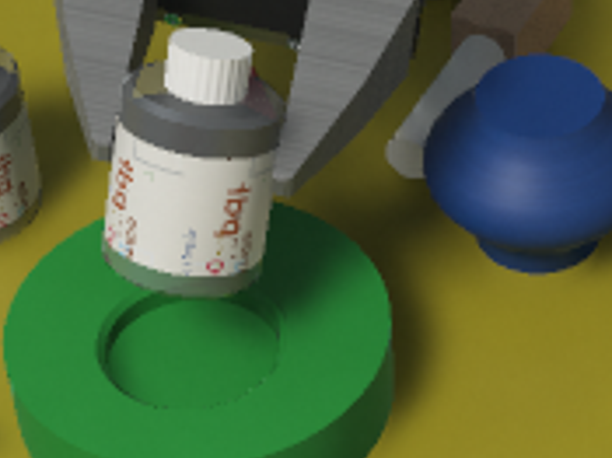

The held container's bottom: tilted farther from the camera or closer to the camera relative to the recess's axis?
Closer
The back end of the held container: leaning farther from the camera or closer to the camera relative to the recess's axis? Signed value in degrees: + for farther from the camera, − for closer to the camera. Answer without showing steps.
17
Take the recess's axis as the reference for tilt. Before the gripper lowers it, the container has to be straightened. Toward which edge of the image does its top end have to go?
Left
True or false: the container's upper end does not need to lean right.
true
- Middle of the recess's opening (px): (191, 340)
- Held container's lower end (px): (180, 266)
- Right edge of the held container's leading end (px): (251, 272)
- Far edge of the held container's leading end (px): (171, 234)
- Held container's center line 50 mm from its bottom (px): (205, 87)
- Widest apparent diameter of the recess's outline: 176 px
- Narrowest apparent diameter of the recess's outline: 124 px
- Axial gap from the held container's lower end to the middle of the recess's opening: 27 mm
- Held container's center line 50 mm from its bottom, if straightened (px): (159, 118)
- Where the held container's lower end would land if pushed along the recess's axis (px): (190, 339)
